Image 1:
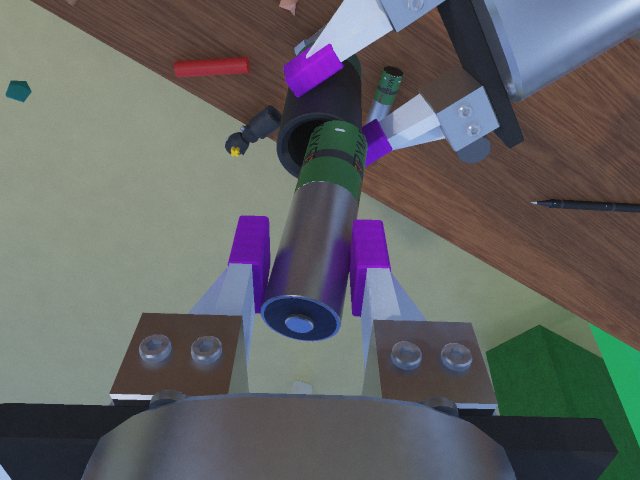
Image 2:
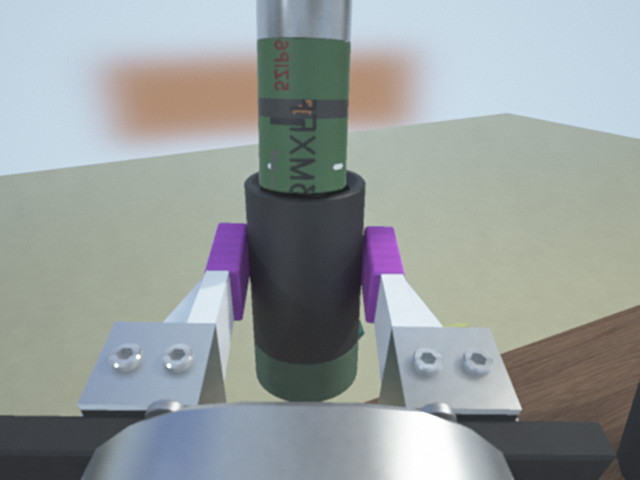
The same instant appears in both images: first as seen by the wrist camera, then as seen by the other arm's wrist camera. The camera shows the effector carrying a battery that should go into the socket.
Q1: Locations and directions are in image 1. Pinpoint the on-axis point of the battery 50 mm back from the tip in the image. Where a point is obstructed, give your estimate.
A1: [311, 268]
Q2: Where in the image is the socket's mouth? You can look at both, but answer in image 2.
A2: [305, 180]
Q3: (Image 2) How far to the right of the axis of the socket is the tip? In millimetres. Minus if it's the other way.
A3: -1
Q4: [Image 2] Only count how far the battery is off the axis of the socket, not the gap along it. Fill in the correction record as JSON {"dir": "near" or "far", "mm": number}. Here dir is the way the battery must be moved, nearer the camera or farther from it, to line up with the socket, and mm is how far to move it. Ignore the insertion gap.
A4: {"dir": "far", "mm": 7}
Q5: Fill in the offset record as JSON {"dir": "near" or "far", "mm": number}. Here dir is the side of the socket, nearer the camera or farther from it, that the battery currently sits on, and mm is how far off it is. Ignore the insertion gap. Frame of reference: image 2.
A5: {"dir": "near", "mm": 7}
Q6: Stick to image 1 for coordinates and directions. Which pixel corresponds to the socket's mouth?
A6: [318, 151]
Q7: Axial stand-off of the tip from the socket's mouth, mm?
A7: 1 mm
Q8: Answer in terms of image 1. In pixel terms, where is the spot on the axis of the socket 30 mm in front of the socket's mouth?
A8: [312, 214]
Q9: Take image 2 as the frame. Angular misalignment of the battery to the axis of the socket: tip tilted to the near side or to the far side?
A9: Near side
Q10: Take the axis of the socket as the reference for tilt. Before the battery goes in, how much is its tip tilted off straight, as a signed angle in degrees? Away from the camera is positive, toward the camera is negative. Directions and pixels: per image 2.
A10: -6°
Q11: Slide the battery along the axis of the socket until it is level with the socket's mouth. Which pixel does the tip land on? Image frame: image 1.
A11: [338, 142]
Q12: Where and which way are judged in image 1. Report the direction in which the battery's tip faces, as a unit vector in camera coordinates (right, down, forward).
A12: [0.16, -0.73, 0.66]
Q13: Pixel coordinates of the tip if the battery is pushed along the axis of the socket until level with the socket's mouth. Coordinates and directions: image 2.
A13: [302, 189]
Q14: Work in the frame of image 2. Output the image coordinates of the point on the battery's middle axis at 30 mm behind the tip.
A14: [304, 31]
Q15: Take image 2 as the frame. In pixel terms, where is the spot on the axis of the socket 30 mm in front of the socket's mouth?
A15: [303, 36]
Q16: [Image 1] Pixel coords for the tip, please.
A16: [338, 144]
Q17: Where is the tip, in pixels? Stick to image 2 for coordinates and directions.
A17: [302, 185]
